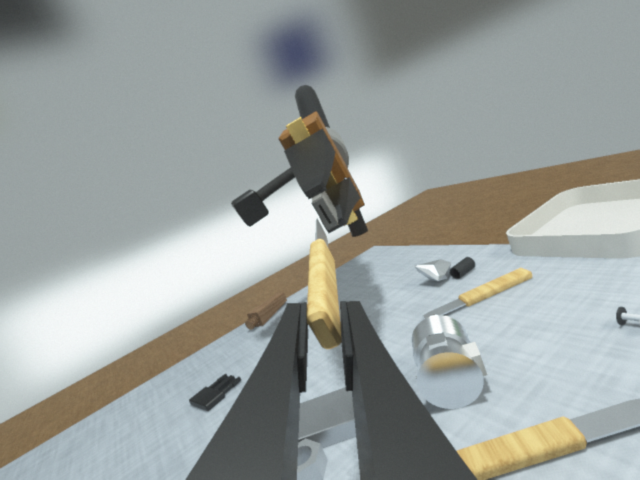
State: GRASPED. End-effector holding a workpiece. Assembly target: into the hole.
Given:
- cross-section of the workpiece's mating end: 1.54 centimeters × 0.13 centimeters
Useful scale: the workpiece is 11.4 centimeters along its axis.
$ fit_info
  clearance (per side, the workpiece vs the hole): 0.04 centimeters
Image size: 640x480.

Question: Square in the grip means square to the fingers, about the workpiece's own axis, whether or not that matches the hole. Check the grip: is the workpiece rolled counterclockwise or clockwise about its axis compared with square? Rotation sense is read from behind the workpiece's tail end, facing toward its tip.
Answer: counterclockwise
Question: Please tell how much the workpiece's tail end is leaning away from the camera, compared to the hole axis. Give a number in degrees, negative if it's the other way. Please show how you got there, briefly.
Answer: Tip at (321, 226)
50 mm back along its center line: (322, 259)
If it were straight, that would be at (322, 259)
The difference has a component of 0.0 px towards the camera
At about 1.69 px/mm, that's 0.0 / 1.69 = 0.0 mm
Its tail end leans asin(0.0 / 50) = 0° that way
=> 0
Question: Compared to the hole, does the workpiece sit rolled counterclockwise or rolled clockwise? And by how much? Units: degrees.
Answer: clockwise, 4 deg
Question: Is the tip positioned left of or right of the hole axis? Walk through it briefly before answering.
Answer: Tip at (321, 226), hole at (324, 214)
Gap along the axis ≈ 25.3 mm
Pushed straight in, it lands at (321, 213)
Its miss has a component of 3.6 px left
Scale that way ≈ 1.4 px/mm
Offset = 3.6 / 1.4 = 2.6 mm
=> left
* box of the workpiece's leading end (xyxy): [316, 217, 326, 234]
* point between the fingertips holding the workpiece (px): (324, 317)
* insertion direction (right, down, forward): [-0.02, -0.38, 0.93]
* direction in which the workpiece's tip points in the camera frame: [-0.02, -0.38, 0.93]
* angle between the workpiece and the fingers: 0 deg
